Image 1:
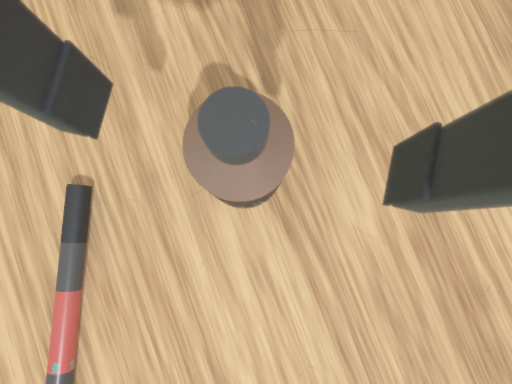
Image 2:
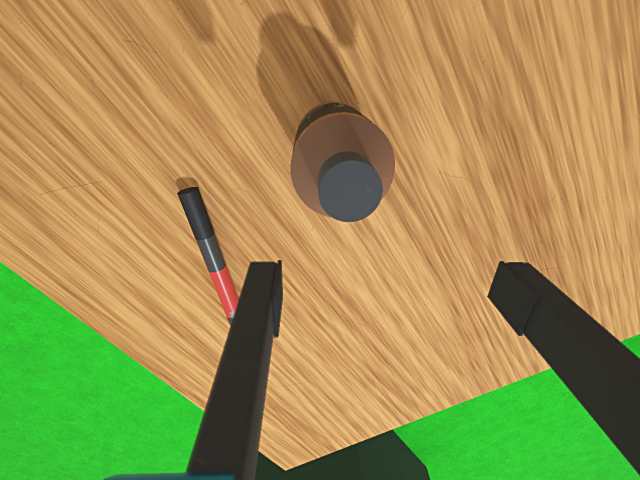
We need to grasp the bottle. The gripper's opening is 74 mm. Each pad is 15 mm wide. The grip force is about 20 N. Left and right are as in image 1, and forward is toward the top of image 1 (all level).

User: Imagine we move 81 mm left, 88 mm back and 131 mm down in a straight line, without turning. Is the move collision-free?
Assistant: Yes.
